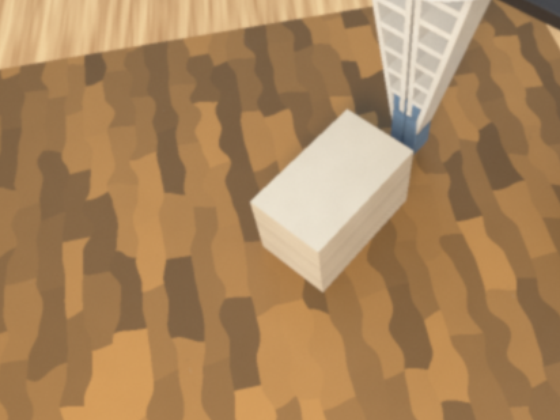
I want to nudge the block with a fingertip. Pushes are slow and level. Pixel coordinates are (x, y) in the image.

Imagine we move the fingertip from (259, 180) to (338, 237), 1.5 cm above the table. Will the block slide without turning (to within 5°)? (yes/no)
no
